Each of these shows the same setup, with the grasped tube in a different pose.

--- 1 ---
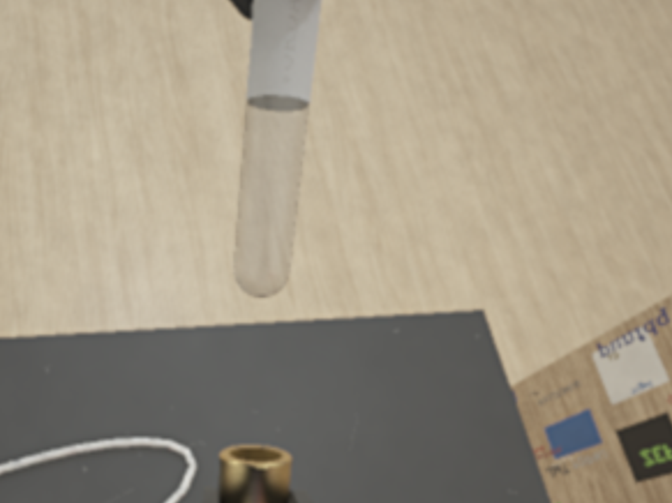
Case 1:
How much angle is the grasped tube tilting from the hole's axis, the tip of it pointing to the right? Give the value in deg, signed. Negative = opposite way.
-3
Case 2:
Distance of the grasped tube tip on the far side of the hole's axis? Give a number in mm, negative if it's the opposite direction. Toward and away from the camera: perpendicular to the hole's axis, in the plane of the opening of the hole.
-2.1
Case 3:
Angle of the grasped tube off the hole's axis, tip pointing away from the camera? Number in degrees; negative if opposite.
+6

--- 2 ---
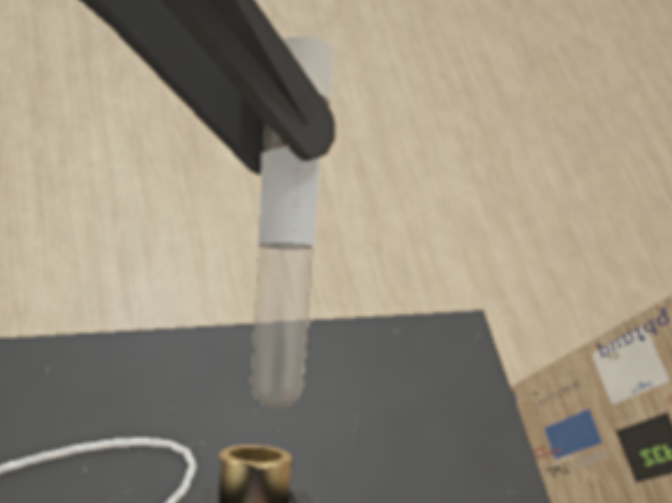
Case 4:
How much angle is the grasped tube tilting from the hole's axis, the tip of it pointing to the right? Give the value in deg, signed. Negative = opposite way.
0
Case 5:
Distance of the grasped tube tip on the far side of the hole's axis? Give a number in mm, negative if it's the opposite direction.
+3.1
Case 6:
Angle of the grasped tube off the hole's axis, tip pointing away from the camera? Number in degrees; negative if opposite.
-1

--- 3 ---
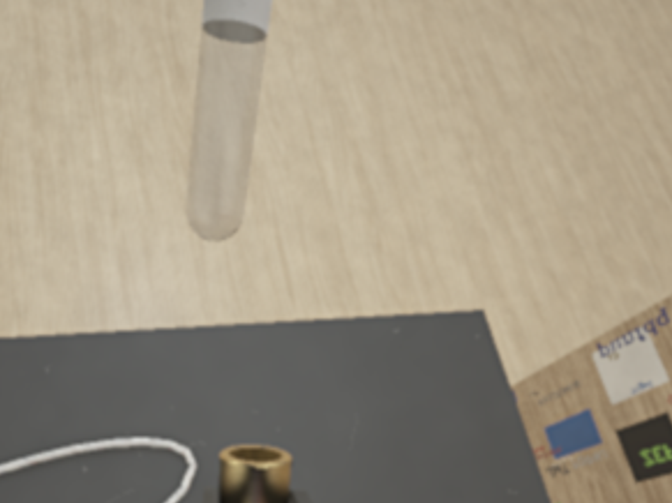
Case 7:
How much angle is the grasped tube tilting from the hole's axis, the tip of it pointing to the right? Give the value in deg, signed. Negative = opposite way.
-5
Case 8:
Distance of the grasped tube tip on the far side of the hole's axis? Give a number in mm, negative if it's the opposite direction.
-3.1
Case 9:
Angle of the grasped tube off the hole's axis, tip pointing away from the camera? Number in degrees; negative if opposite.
+8

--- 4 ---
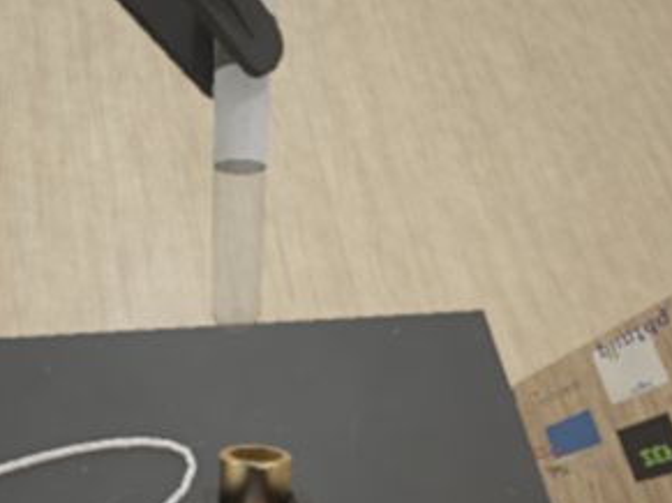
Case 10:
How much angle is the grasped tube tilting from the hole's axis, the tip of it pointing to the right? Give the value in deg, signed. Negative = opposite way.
+1
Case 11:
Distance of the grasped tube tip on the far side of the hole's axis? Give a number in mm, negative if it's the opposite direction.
+8.6
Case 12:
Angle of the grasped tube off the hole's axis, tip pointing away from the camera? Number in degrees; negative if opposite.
-2

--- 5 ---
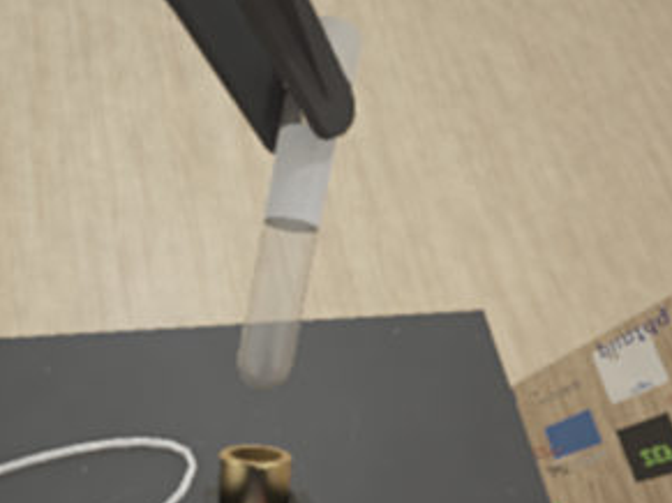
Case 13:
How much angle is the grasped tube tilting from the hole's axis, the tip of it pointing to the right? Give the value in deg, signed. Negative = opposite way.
-8
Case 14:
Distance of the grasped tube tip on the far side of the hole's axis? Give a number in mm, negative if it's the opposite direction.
+0.2
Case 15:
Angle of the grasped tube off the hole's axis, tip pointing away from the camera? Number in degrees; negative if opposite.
-5

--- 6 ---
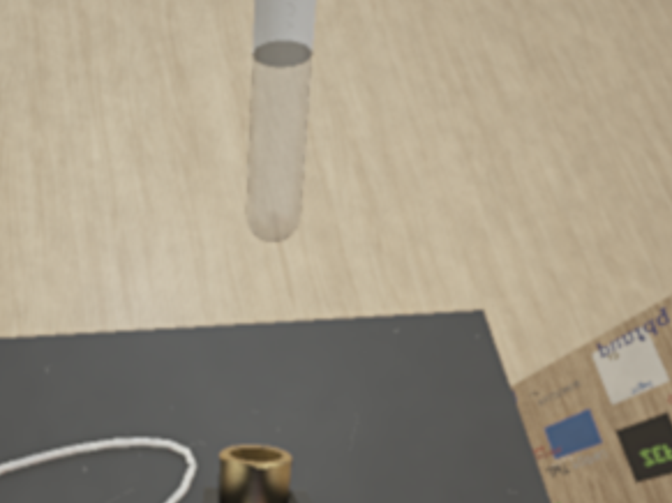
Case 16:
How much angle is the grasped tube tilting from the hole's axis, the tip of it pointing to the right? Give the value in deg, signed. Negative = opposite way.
0
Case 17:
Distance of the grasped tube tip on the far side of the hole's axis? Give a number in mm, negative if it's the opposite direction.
+4.9
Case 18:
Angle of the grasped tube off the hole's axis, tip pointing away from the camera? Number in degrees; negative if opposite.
0

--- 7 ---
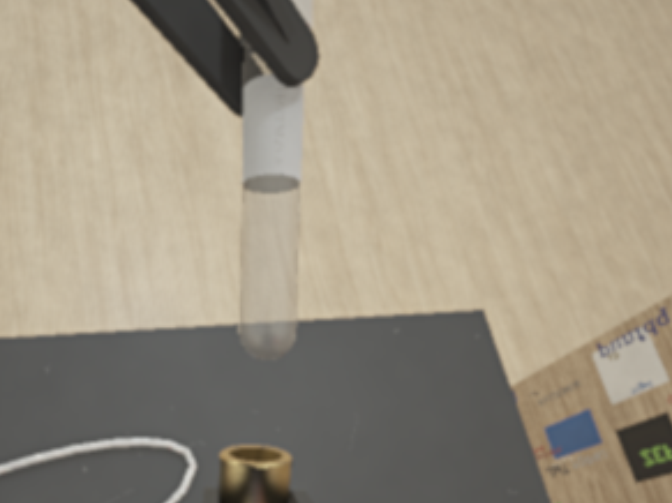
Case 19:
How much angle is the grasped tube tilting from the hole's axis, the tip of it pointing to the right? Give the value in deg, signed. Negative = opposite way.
+2
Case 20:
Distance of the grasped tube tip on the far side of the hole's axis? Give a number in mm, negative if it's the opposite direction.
-4.2
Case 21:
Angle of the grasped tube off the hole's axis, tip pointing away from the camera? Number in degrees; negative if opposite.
-6

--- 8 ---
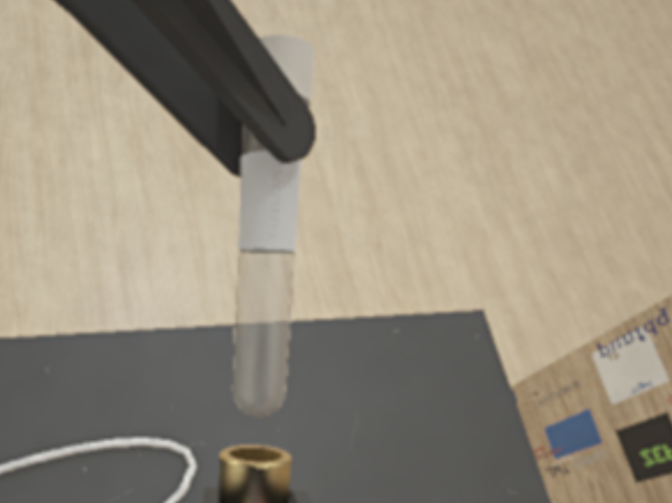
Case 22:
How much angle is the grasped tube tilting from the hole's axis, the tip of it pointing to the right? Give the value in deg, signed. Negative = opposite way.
0
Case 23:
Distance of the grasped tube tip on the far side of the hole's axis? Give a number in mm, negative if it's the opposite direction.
0.0
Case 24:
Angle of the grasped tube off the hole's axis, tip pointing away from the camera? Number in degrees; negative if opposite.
0
